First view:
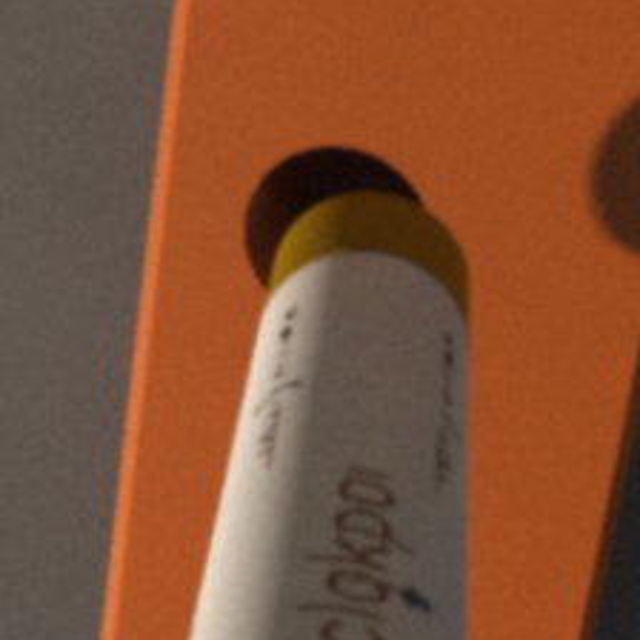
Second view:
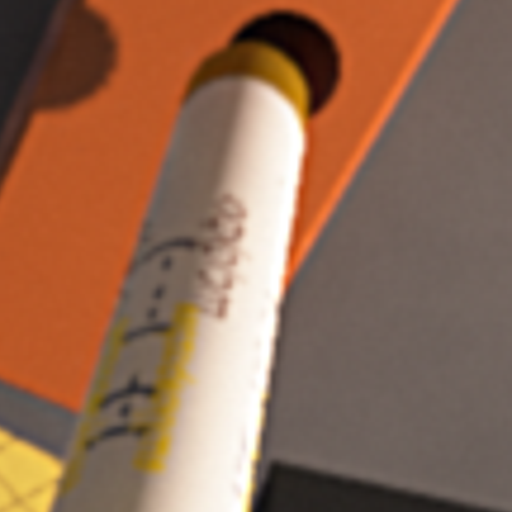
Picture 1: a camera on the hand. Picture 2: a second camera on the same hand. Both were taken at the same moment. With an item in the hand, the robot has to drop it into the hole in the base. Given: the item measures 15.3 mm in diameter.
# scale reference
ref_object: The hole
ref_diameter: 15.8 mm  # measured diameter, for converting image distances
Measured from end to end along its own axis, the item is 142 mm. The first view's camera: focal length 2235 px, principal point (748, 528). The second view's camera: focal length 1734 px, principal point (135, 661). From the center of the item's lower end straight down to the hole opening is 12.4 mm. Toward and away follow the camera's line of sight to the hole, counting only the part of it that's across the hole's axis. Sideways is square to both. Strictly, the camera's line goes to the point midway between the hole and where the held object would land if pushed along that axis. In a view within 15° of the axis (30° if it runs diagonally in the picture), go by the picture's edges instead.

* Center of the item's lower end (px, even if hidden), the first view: (372, 280)
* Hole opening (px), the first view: (338, 238)
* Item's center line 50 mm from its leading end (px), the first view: (337, 587)
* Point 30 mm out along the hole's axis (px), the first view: (281, 351)
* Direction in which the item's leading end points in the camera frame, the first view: [-0.11, -0.46, 0.88]
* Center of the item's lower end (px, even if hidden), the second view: (245, 102)
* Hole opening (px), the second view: (281, 69)
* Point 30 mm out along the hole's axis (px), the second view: (277, 175)
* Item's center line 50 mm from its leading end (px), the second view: (206, 267)
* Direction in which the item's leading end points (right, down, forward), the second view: [0.13, -0.59, 0.79]
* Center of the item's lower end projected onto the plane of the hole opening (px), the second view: (248, 61)
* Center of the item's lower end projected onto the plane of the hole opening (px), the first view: (390, 237)

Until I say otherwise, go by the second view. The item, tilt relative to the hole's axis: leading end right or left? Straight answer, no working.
Right

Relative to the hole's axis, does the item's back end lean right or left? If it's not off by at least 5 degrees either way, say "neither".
neither

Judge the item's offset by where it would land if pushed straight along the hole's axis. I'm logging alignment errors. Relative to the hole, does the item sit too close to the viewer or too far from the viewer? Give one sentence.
It sits too close to the viewer.

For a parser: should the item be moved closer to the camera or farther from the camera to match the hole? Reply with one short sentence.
It should be moved farther from the camera.

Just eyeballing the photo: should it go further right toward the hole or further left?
It should go further right.

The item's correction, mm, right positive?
4 mm

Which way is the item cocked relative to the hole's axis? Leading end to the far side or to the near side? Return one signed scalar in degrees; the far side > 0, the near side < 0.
5

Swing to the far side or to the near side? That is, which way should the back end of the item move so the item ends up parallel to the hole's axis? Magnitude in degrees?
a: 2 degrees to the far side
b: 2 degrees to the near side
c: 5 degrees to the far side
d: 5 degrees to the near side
c

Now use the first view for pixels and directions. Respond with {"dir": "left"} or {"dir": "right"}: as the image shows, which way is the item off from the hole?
{"dir": "right"}

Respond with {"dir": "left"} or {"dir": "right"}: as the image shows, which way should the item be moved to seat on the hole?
{"dir": "left"}
